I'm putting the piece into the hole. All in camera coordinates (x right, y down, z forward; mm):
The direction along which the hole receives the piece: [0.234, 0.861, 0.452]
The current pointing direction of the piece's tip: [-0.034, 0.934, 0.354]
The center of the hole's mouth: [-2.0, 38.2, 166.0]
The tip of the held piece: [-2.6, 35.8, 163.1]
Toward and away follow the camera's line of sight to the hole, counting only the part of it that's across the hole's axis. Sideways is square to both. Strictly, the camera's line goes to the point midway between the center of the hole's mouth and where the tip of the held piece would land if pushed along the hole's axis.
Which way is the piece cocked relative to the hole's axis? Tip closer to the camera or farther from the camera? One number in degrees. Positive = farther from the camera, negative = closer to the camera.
-3.7
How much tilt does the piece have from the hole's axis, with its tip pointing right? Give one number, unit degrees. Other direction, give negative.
-16.5
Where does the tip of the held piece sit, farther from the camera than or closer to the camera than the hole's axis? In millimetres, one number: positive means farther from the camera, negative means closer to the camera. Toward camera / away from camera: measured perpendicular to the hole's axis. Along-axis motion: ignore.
-1.4
